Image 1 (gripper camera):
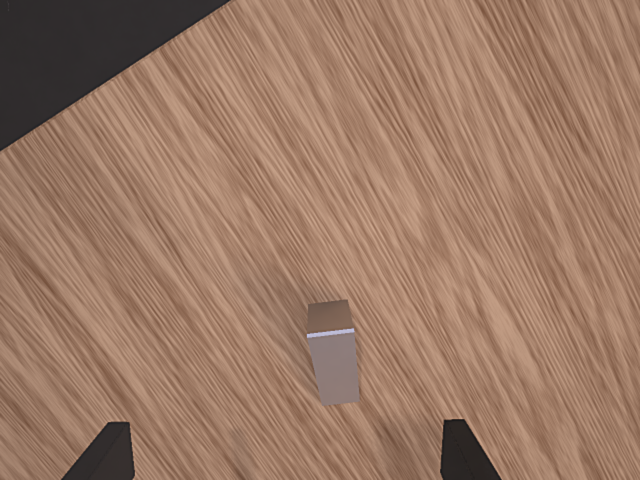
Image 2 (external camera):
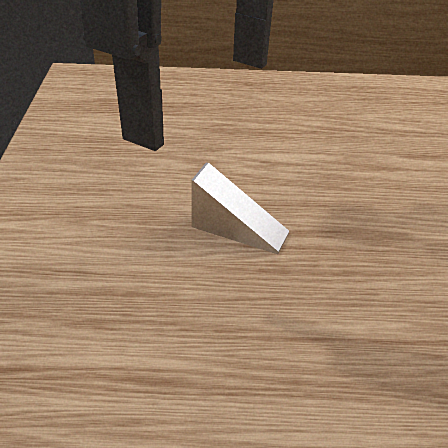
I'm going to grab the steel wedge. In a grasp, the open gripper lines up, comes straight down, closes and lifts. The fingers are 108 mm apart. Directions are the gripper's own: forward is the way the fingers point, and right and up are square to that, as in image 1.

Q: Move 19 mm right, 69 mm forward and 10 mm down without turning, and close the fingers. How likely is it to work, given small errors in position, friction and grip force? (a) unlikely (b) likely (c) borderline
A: a

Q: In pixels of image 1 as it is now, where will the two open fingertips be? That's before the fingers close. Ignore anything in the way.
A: (228, 372) and (438, 370)

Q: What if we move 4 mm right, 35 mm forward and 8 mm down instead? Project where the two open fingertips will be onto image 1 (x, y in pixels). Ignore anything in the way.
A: (176, 408) and (425, 406)

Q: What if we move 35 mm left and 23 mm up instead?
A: (21, 389) and (342, 387)

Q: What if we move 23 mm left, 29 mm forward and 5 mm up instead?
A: (103, 389) and (365, 387)

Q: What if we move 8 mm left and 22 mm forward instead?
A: (135, 410) and (405, 408)

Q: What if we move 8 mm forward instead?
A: (141, 433) and (435, 431)

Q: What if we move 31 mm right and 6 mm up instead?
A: (221, 433) and (531, 431)

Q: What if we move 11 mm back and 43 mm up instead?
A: (104, 349) and (460, 347)
